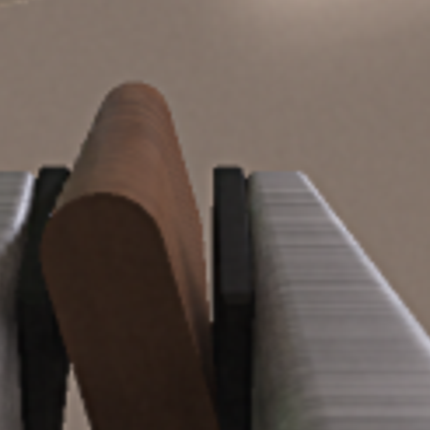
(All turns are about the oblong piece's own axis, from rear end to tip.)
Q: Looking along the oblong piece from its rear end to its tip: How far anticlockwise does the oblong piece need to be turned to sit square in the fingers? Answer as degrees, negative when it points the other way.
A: -16
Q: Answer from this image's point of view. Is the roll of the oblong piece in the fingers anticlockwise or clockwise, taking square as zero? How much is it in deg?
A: 16° anticlockwise
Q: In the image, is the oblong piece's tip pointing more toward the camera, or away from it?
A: away
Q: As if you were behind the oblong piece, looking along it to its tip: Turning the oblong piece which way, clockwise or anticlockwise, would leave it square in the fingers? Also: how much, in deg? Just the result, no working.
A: 16° clockwise
